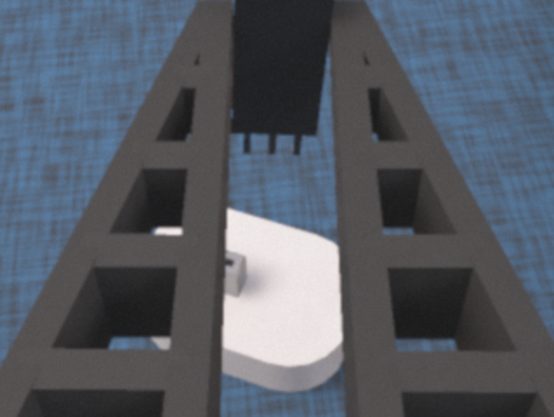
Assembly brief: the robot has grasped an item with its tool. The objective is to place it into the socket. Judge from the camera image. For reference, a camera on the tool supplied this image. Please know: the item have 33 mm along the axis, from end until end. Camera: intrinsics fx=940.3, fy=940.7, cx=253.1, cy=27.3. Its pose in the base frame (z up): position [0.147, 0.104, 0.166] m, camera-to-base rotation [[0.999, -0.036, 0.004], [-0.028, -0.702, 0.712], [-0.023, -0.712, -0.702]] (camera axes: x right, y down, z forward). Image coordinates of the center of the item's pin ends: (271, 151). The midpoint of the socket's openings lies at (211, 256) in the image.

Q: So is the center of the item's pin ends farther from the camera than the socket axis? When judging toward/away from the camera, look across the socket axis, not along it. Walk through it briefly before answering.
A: Tip at (271, 151), socket at (211, 256)
Gap along the axis ≈ 43.0 mm
Pushed straight in, it lands at (273, 305)
Its miss has a component of 53.2 px closer to the camera
Scale that way ≈ 5.04 px/mm
Offset = 53.2 / 5.04 = 10.6 mm
=> no

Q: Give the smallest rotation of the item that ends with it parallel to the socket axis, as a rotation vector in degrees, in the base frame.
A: [-1, -3, 0]

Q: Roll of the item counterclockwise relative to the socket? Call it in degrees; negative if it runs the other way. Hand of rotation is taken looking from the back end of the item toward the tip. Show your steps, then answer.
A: Across its tip, its midline runs from (243, 150) to (300, 152)
Matched to the socket, that would run from (244, 143) to (298, 160)
So it's rolled about 19° counterclockwise
=> +19

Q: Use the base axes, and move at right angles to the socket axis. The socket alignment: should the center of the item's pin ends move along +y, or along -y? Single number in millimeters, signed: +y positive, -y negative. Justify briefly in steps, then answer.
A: Move right ≈ -10.5 mm, along [1.00, 0.03, 0.00]
Move farther from the camera ≈ 10.6 mm, along [-0.03, 1.00, 0.00]
y: -10.5 × 0.03 + 10.6 × 1.0 = 10.3 mm
=> +10.3

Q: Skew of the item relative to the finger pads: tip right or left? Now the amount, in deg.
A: left, 3°

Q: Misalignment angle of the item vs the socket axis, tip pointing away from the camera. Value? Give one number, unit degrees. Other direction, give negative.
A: +1

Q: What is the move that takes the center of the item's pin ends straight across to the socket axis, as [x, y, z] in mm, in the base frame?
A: [-10.9, 10.2, 0.0]

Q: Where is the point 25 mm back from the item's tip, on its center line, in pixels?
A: (281, 28)

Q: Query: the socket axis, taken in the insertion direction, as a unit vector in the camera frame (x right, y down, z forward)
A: [0.02, 0.71, 0.70]

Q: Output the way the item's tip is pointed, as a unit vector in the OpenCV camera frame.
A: [-0.03, 0.70, 0.72]

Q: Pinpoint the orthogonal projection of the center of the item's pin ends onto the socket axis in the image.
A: (195, 99)
